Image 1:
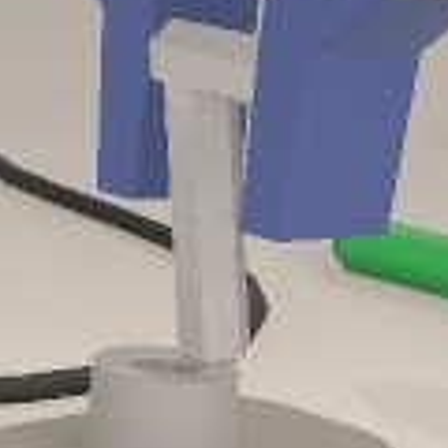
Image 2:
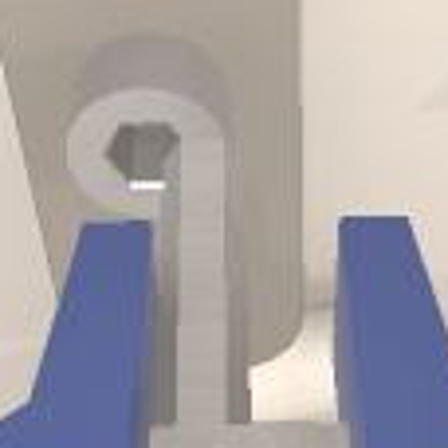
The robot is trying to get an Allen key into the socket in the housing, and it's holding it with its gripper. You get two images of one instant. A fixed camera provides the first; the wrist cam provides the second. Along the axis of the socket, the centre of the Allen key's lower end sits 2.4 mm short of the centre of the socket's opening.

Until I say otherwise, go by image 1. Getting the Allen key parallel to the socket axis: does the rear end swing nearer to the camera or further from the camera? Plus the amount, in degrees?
7.2° further

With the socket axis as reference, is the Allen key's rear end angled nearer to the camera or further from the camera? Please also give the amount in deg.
7.2° nearer

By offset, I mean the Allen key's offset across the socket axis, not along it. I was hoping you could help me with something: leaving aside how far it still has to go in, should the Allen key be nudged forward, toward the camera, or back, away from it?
back

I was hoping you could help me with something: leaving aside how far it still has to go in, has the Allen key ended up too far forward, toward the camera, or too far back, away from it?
forward

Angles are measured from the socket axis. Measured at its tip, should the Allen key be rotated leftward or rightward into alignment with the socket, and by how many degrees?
Leftward, 6.8°

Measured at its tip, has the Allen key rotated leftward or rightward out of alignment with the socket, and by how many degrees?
Rightward, 6.8°

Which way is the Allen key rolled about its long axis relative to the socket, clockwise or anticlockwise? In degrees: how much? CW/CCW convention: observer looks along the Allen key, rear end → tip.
1.8° clockwise

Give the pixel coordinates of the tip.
x=214, y=353

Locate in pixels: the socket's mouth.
x=166, y=364

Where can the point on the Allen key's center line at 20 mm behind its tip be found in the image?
x=205, y=173

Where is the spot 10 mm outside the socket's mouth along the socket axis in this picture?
x=172, y=273

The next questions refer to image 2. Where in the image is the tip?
x=204, y=158

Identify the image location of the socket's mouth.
x=147, y=156

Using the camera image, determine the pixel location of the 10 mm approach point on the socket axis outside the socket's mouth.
x=142, y=224

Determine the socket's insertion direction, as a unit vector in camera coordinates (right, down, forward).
[-0.01, -0.71, 0.70]

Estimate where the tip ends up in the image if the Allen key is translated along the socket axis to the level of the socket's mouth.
x=204, y=142

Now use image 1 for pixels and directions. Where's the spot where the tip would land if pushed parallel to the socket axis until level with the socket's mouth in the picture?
x=212, y=375

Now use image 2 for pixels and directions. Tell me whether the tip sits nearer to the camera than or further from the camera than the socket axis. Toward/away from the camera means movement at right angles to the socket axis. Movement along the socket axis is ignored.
Nearer

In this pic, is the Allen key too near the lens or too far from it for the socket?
Too near

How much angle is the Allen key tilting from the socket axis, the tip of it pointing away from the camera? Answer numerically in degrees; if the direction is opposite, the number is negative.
-9.9

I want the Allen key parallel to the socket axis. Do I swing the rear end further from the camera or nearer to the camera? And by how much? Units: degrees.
9.9° nearer
